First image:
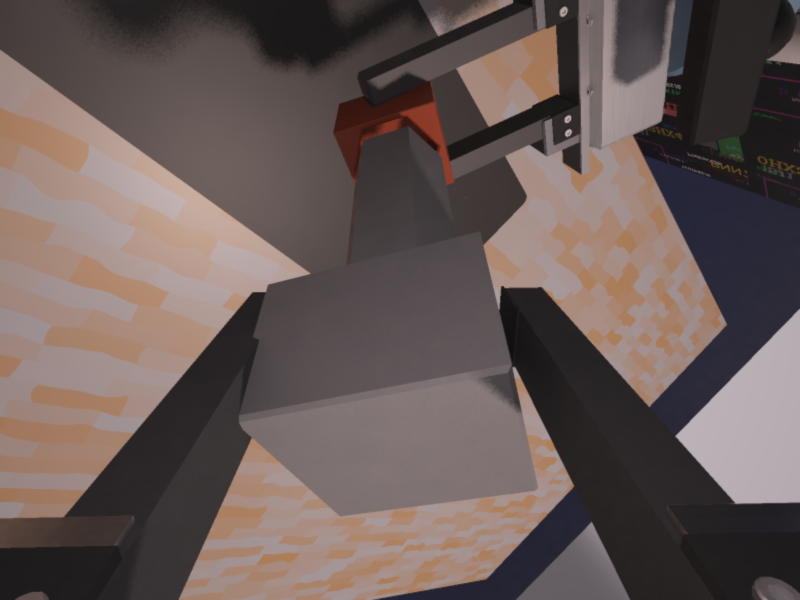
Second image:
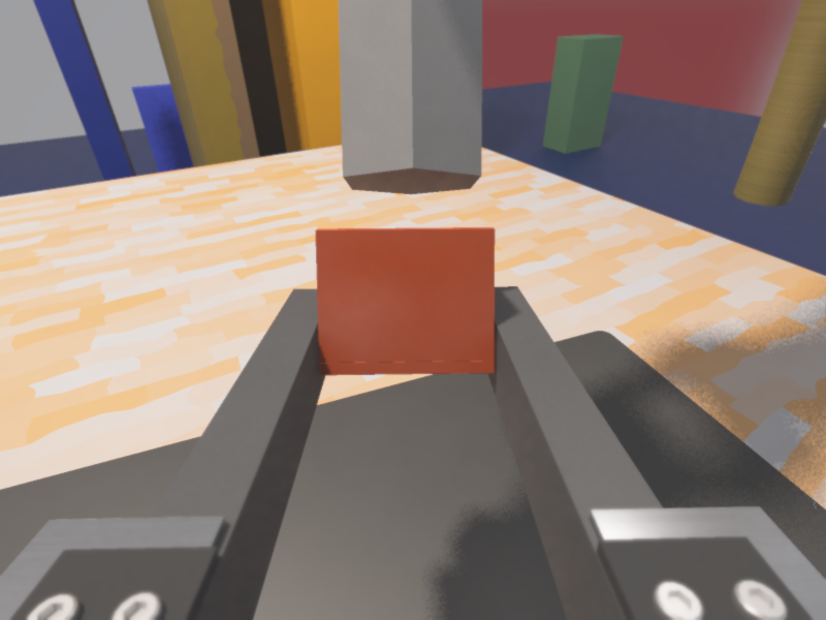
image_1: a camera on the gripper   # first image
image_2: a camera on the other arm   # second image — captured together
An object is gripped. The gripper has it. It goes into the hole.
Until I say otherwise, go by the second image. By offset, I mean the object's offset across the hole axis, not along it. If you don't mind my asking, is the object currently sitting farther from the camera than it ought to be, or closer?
closer

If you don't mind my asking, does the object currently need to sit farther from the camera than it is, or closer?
farther

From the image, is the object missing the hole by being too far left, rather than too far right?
No
